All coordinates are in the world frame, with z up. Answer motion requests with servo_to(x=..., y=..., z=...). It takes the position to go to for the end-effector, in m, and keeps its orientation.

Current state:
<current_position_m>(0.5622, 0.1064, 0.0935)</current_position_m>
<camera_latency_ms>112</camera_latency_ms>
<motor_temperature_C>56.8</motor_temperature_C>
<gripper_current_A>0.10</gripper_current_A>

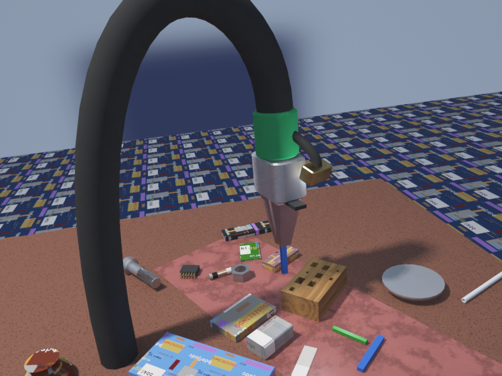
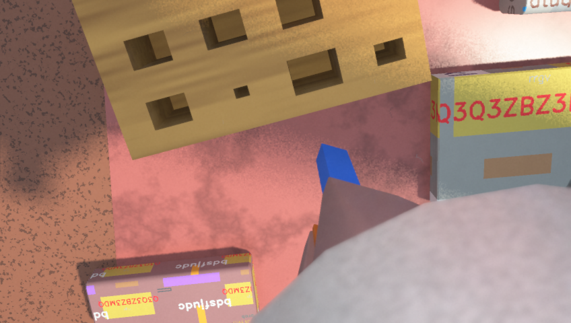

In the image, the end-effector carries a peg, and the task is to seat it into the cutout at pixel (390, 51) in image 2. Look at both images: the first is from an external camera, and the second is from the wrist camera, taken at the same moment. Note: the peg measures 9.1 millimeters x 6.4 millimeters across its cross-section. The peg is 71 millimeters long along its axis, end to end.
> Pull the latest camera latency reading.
112 ms
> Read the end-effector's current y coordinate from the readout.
0.1064 m
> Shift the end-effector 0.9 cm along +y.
servo_to(x=0.5622, y=0.1154, z=0.0935)
